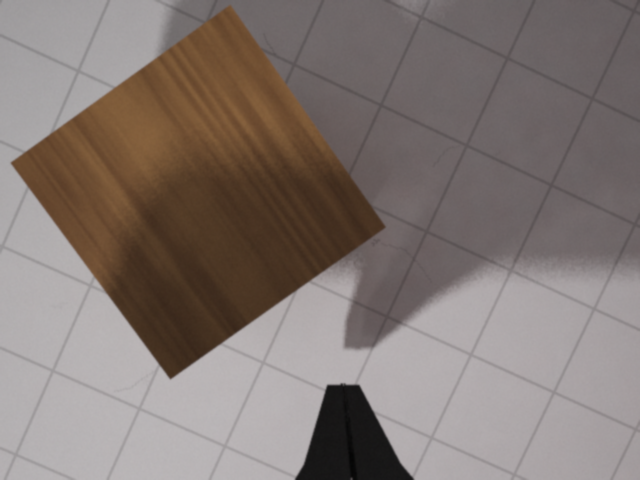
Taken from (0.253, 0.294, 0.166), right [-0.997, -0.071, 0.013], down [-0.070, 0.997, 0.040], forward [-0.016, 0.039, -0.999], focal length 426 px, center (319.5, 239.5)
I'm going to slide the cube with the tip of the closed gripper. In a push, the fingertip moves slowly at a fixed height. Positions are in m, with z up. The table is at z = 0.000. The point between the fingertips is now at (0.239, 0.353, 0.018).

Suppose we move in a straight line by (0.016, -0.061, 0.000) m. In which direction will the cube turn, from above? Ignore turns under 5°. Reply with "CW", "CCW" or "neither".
CCW
